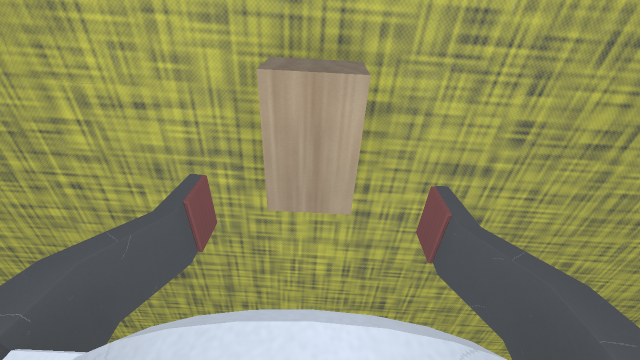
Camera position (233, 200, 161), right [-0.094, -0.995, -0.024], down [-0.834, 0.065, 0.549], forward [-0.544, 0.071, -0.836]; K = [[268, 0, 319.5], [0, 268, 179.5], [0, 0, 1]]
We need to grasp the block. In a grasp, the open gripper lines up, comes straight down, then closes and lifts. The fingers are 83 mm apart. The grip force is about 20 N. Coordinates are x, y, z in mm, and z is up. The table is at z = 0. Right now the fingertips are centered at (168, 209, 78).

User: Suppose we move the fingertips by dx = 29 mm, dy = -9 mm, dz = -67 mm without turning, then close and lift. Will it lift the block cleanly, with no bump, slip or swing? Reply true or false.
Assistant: true

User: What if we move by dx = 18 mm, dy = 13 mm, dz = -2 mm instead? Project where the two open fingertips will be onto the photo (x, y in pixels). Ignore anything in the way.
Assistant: (167, 160) and (391, 171)

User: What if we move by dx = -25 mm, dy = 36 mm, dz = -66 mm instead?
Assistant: (208, 172) and (333, 178)
